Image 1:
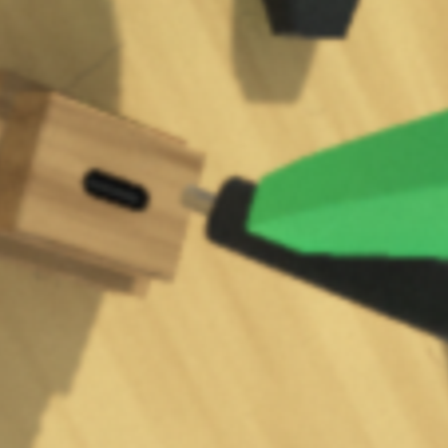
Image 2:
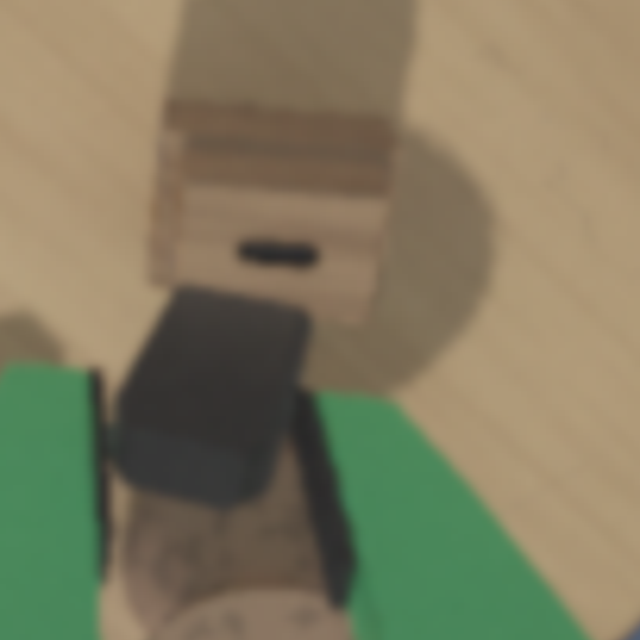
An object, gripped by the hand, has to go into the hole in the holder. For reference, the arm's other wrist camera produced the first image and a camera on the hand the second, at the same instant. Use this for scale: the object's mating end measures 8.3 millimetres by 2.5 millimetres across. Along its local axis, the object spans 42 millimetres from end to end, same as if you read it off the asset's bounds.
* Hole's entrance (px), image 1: (116, 190)
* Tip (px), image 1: (205, 203)
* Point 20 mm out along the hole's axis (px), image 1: (224, 197)
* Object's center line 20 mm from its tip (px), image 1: (342, 258)
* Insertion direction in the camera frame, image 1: [-0.68, -0.07, 0.73]
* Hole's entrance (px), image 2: (278, 254)
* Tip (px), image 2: (247, 305)
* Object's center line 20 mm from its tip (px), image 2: (219, 374)
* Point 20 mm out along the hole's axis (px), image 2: (296, 352)
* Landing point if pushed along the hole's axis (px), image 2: (240, 252)
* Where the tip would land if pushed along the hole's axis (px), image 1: (146, 199)

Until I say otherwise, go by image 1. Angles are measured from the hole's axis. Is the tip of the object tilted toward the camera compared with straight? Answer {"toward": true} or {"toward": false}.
{"toward": true}

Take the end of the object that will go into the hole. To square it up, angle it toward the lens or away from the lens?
Away from the lens

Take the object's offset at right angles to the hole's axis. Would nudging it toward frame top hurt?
No

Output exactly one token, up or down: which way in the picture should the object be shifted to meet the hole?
up

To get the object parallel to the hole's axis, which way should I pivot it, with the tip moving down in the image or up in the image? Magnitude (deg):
12.7° down

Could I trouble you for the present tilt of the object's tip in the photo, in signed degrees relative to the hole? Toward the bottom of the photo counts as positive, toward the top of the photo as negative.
-12.7°

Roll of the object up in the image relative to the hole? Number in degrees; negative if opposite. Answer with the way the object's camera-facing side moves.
2.2

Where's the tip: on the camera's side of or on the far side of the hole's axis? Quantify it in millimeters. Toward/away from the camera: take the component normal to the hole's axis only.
3.9 mm to the far side

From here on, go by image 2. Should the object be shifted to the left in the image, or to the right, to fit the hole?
It should be shifted to the right.

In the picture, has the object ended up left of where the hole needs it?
Yes
